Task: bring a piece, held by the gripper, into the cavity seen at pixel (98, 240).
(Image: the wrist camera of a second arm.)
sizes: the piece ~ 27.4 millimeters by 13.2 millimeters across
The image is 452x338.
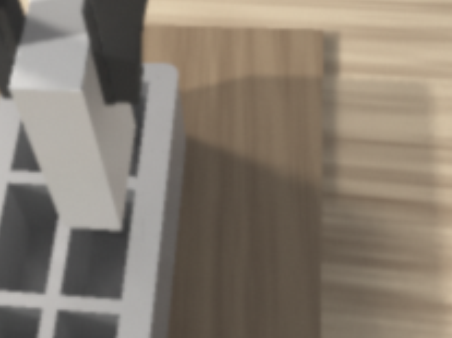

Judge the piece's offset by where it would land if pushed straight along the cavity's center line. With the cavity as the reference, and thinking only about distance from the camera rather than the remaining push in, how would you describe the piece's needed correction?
Closer to the camera

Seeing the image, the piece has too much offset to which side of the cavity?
The right

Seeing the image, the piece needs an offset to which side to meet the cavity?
The left
